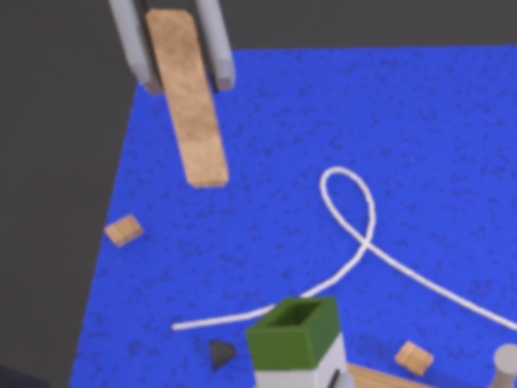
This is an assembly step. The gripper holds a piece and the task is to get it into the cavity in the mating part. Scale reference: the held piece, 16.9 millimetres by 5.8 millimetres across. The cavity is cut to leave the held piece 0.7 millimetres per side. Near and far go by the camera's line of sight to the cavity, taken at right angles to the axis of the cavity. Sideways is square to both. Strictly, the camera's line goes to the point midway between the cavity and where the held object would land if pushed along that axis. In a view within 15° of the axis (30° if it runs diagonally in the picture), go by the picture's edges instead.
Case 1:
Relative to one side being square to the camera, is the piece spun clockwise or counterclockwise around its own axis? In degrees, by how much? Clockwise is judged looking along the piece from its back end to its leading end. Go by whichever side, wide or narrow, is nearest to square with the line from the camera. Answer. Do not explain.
3 deg clockwise
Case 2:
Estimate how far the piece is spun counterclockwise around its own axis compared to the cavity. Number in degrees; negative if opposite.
23
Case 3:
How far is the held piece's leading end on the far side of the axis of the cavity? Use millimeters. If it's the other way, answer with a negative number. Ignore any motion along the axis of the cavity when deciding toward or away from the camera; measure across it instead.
-5.5
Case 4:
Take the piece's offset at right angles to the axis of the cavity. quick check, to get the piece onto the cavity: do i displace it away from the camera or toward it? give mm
away from the camera, 5.5 mm
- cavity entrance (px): (294, 311)
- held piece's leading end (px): (211, 184)
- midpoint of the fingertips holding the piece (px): (190, 86)
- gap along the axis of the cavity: 25.8 mm
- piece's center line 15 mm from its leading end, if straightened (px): (188, 84)
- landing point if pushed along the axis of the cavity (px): (244, 325)
